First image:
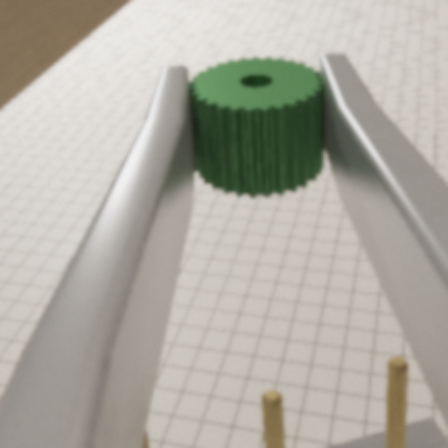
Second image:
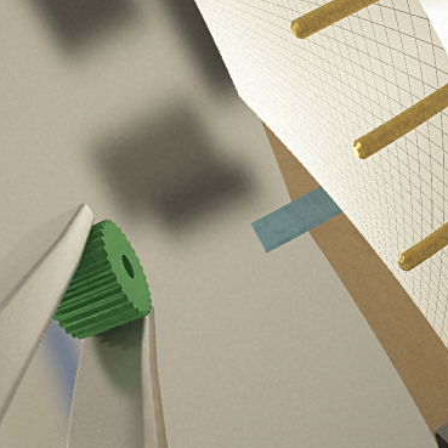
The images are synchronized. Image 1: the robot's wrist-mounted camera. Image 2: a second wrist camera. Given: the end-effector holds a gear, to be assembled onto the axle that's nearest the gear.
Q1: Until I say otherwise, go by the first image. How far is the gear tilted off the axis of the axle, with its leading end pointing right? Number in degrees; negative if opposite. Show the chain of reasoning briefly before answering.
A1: Leading end at [259, 163]
20 mm back along its center line: [256, 85]
If it were straight, that would be at [254, 85]
The difference has a component of 1.6 px right
At about 4.48 px/mm, that's 1.6 / 4.48 = 0.4 mm
Its tail end leans asin(0.4 / 20) = 1° that way, so its leading end points left
Answer: -1
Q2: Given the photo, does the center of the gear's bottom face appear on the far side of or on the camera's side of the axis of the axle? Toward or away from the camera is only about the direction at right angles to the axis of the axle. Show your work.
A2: The first image: leading end at [259, 163], axle at [271, 394]
The second image: leading end at [128, 266], axle at [355, 152]
Let g be the gap along the axis, d the offset away from the first image's camera, and s the offset to the right in the first image
s ≈ 0.4 mm
In the first image it looks 49.8 mm out along the axis: 0.68 g + 0.73 d = 49.8
In the second image it looks 68.0 mm out along the axis: 0.94 g + 0.29 d - 0.15 s = 68.0
Solving: g = 72.1 mm, d = 1.1 mm
Answer: far side
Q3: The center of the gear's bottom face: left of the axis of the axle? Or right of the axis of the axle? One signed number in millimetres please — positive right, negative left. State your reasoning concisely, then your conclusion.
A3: Leading end at [259, 163], axle at [271, 394]
Gap along the axis ≈ 71.8 mm
Pushed straight on, it lands at [273, 391]
Its miss has a component of 1.4 px right
Scale that way ≈ 3.67 px/mm
Offset = 1.4 / 3.67 = 0.4 mm
Answer: 0.4
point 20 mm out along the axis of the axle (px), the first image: [268, 338]
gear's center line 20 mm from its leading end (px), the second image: [69, 291]
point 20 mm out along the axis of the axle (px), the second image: [295, 186]
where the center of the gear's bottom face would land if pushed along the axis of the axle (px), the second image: [353, 150]
